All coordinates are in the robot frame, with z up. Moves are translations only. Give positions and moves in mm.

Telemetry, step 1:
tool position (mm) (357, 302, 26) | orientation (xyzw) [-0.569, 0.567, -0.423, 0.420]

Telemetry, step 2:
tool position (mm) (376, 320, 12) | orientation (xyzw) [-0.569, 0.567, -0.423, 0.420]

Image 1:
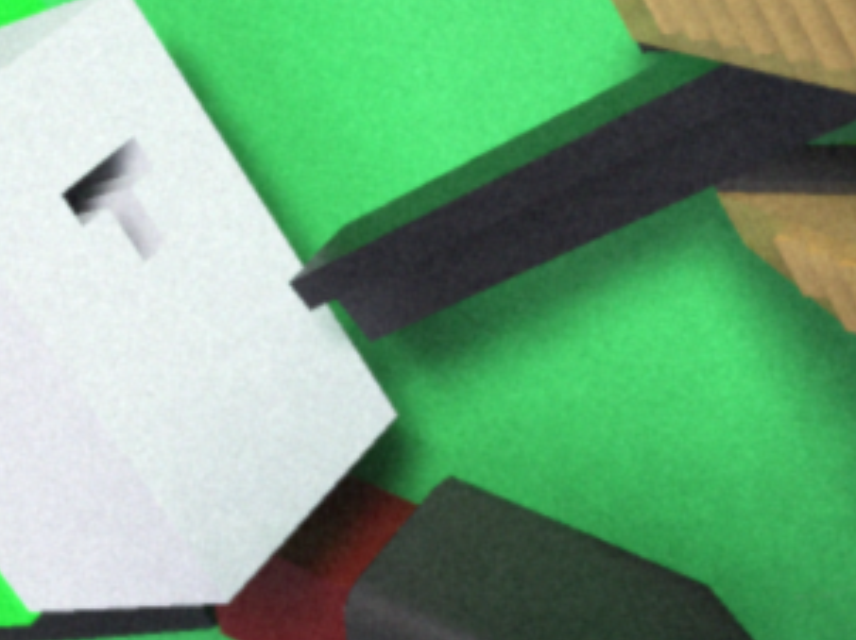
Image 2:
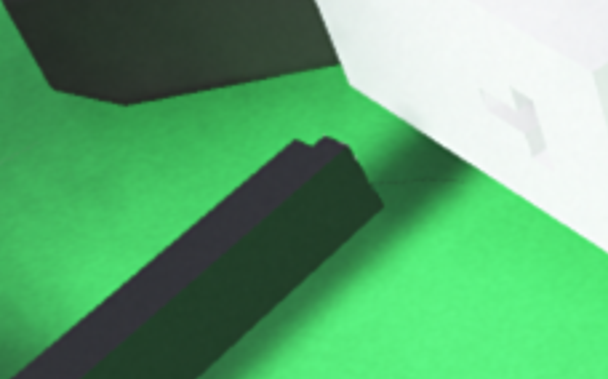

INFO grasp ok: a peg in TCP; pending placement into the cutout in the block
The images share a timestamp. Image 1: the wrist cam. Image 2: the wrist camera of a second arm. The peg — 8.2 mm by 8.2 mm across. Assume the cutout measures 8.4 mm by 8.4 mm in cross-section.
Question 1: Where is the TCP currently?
(376, 320, 12)
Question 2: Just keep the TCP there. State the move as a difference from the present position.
(0, 0, 0)
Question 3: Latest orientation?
[-0.569, 0.567, -0.423, 0.420]
